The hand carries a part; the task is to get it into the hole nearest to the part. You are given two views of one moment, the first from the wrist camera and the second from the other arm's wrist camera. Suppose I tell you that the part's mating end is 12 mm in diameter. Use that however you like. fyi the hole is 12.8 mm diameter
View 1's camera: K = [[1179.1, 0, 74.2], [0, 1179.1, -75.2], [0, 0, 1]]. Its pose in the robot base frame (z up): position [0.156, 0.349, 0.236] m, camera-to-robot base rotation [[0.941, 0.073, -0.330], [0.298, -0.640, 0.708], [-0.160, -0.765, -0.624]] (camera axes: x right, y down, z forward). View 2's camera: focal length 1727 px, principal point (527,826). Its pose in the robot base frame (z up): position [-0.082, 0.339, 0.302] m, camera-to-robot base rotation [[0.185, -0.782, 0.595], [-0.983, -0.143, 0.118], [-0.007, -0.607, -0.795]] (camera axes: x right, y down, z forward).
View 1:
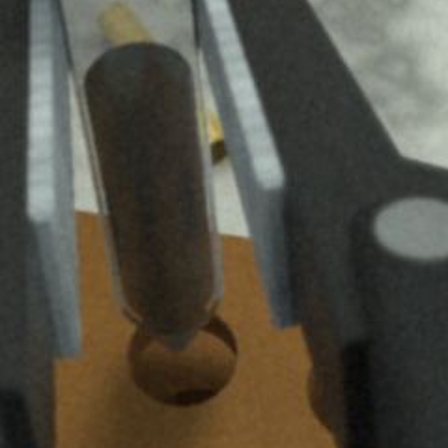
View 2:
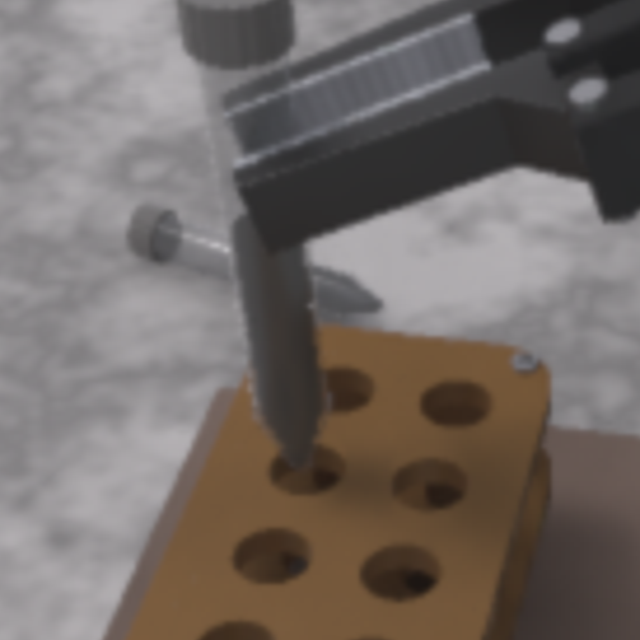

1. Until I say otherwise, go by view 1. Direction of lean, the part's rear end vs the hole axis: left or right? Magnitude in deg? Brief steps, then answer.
Tip at (176,339)
50 mm back along its center line: (130,31)
If it were straight, that would be at (117,32)
The difference has a component of 13.4 px right
At about 11.3 px/mm, that's 13.4 / 11.3 = 1.2 mm
Its rear end leans asin(1.2 / 50) = 1° that way, so its tip points left
Answer: Right, 1 deg
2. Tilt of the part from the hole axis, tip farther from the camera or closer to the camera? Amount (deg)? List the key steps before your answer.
If it were straight, the part would be seen about 31° from end-on
It's seen about 31° from end-on
Its rear end leans 31 - 31 = 0°
Answer: 0 deg
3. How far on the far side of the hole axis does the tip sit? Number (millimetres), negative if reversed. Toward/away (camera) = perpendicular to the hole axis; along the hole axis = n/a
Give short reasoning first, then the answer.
View 1: tip at (176,339), hole at (181,354)
View 2: tip at (299,465), hole at (306,469)
Let g be the gap along the axis, d the offset away from view 1's camera, and s the offset to the right in view 1
s ≈ -0.3 mm
In view 1 it looks 1.6 mm out along the axis: 0.51 g + 0.86 d = 1.6
In view 2 it looks 0.8 mm out along the axis: 0.76 g - 0.04 d + 0.65 s = 0.8
Solving: g = 1.4 mm, d = 1.1 mm
Answer: 1.1
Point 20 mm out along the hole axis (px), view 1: (162,251)
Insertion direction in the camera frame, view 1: [0.16, 0.76, 0.62]
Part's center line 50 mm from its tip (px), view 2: (260,185)
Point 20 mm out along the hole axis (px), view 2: (292,370)
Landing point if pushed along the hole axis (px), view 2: (300,471)
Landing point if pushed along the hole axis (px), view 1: (178,346)
